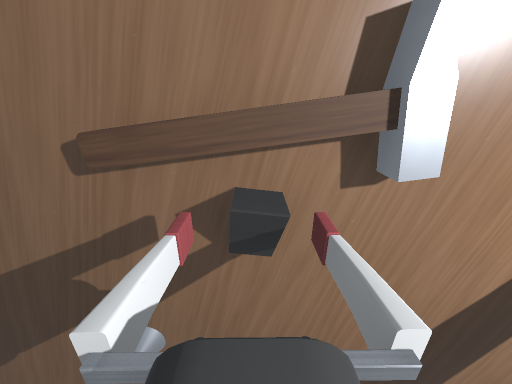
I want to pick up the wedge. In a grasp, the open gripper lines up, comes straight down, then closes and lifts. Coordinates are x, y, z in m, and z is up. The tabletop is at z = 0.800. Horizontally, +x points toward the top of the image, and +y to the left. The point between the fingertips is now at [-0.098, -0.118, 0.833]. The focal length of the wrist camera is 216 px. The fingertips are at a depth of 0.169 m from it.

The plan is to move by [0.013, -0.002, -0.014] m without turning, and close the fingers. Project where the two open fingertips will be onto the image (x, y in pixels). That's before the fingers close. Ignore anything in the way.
[198, 204] and [312, 203]

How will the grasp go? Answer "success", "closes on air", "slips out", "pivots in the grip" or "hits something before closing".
success
